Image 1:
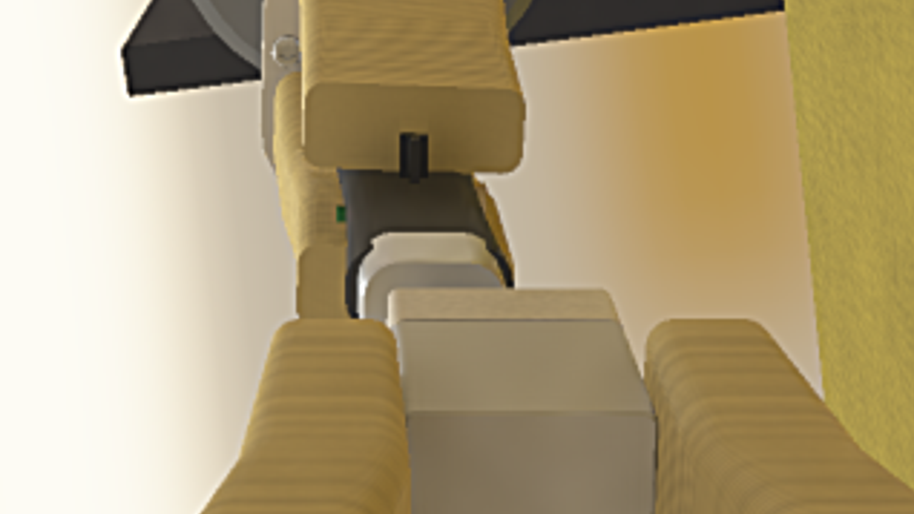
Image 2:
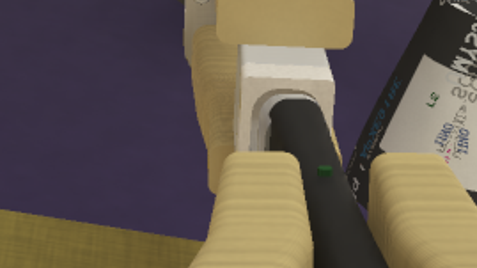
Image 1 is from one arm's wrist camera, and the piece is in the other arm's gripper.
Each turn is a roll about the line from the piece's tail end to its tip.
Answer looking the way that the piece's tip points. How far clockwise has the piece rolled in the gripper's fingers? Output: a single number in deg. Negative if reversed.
2

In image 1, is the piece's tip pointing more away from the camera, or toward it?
Toward

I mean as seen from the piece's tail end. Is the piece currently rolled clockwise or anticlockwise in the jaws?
Clockwise
